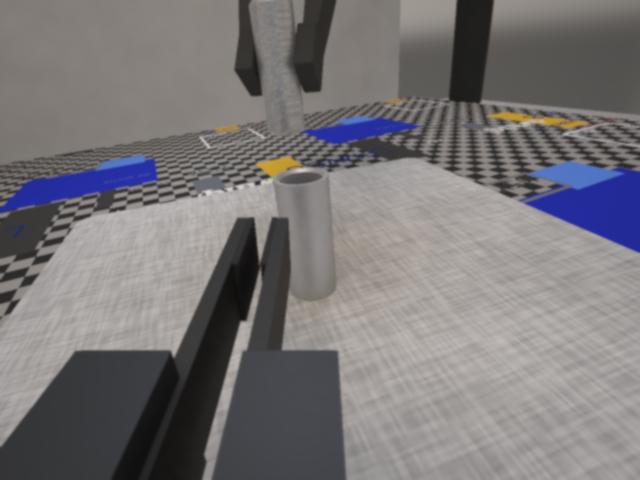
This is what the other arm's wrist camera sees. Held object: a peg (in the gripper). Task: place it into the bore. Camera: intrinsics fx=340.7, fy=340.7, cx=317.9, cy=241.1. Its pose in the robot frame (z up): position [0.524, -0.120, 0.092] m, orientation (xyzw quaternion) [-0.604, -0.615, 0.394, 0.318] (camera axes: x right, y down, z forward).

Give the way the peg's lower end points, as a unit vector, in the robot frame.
[0.00, 0.00, -1.00]
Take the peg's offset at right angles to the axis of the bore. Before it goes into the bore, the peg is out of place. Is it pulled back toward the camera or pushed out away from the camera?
Pushed out
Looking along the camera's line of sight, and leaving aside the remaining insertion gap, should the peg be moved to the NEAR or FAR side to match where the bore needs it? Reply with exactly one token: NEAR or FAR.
NEAR
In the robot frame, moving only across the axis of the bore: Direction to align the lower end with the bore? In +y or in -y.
+y
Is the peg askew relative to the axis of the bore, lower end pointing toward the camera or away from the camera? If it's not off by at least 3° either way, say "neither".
neither
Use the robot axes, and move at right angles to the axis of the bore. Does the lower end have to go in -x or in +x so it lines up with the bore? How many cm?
2.31 cm +x
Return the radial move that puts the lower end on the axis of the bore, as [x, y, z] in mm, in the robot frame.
[23.1, 7.1, 0.0]
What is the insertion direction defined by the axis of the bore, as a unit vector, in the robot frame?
[0.00, 0.00, -1.00]
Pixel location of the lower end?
[287, 132]
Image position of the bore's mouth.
[300, 175]
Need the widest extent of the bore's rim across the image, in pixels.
43
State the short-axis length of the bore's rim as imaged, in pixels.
14
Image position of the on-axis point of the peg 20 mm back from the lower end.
[280, 80]
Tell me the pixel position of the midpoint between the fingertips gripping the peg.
[279, 81]
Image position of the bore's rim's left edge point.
[279, 178]
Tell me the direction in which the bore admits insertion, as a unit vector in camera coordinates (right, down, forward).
[0.08, 0.87, 0.49]
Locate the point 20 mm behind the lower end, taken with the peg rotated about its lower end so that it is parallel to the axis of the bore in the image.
[280, 80]
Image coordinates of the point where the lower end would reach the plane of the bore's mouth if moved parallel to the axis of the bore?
[290, 159]
